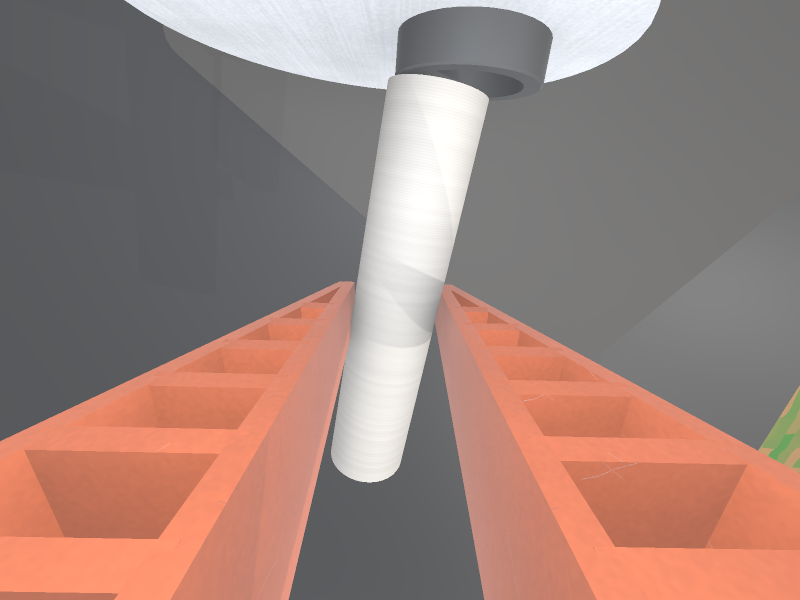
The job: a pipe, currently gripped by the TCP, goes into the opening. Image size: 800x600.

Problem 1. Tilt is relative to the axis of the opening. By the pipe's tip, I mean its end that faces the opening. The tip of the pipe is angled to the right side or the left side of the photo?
It is angled to the right side.
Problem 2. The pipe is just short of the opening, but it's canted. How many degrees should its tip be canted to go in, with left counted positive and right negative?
+5.8°
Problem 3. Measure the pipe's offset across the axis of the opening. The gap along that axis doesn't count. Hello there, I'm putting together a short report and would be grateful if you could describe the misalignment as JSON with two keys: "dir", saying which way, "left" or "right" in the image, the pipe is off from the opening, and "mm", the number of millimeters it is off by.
{"dir": "left", "mm": 6.5}
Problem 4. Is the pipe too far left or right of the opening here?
left
